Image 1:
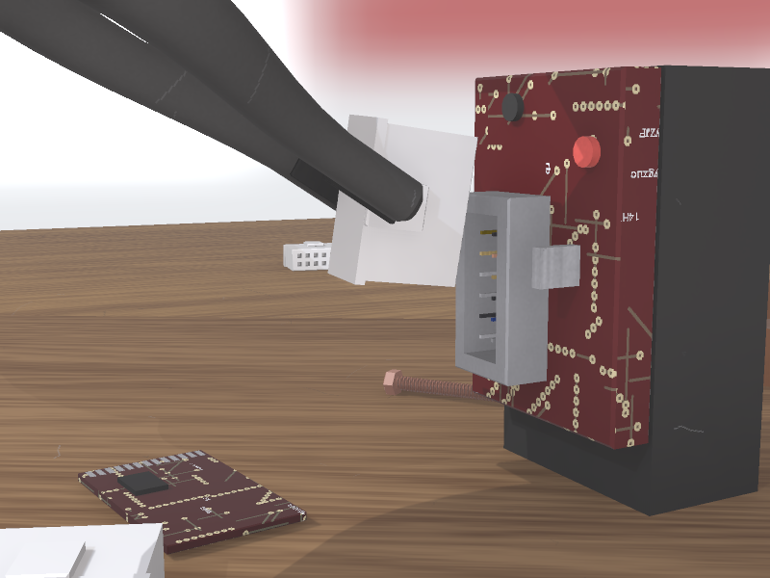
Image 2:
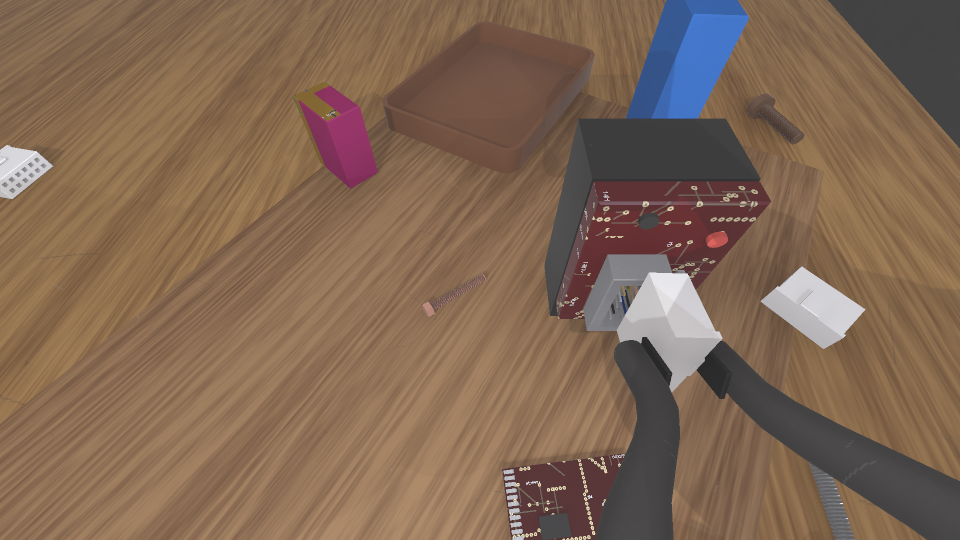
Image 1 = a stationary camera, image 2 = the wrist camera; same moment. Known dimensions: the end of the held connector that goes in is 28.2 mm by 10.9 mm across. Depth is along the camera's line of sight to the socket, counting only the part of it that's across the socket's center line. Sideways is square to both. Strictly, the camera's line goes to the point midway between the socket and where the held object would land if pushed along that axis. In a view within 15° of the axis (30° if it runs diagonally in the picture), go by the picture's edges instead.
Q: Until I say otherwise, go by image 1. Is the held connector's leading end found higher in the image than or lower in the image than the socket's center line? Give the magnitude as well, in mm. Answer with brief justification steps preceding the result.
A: Leading end at (452, 209), socket at (480, 287)
Gap along the axis ≈ 7.0 mm
Pushed straight in, it lands at (482, 207)
Its miss has a component of 78.8 px toward the top of the picture
Scale that way ≈ 5.12 px/mm
Offset = 78.8 / 5.12 = 15.4 mm
Answer: higher, 15.4 mm

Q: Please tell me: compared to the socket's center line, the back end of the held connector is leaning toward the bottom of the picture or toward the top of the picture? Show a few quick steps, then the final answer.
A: Leading end at (452, 209)
10 mm back along its center line: (407, 204)
If it were straight, that would be at (406, 211)
The difference has a component of 7.1 px toward the top of the picture
At about 5.37 px/mm, that's 7.1 / 5.37 = 1.3 mm
Its back end leans asin(1.3 / 10) = 7° that way, so its leading end points toward the bottom of the picture
Answer: up

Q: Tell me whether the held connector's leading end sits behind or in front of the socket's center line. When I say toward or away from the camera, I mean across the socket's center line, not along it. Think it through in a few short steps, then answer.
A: Image 1: leading end at (452, 209), socket at (480, 287)
Image 2: leading end at (648, 303), socket at (626, 308)
Let g be the gap along the axis, d the offset away from image 1's camera, and s the offset downward in image 1
s ≈ -15.4 mm
In image 1 it looks 4.0 mm out along the axis: 0.84 g + 0.54 d + 0.02 s = 4.0
In image 2 it looks 6.7 mm across the axis (right is positive): -0.97 d - 0.26 s = 6.7
Solving: g = 6.9 mm, d = -2.8 mm
Answer: in front

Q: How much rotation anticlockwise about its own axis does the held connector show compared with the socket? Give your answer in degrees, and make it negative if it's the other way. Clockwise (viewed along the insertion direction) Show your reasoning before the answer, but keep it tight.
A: Across its leading end, its midline runs from (441, 281) to (463, 135)
Matched to the socket, that would run from (443, 282) to (460, 135)
So it's rolled about 3° clockwise
Answer: -3

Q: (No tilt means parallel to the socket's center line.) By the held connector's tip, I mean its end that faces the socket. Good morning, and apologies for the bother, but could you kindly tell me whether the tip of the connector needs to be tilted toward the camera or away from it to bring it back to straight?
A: Toward

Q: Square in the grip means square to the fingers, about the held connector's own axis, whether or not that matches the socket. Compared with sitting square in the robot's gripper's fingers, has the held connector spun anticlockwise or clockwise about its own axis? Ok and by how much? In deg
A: clockwise, 3°

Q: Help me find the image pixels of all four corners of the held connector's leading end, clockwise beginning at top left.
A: (448, 133), (479, 137), (455, 287), (426, 276)

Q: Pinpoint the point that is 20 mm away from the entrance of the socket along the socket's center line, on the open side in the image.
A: (390, 295)

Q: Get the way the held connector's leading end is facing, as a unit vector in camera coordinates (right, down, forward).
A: [0.87, 0.06, 0.49]

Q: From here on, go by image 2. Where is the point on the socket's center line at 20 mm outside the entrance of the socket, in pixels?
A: (639, 364)

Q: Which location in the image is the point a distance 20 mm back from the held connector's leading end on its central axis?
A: (671, 363)

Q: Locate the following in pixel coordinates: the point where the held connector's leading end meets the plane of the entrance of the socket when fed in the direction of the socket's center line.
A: (643, 284)

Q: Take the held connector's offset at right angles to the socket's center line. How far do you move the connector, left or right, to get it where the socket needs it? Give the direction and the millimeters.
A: 7.0 mm left

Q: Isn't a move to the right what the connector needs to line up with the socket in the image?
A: No

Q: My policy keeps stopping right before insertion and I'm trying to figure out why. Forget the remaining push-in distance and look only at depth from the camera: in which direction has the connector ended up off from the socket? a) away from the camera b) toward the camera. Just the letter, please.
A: b

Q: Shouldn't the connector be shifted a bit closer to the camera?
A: No
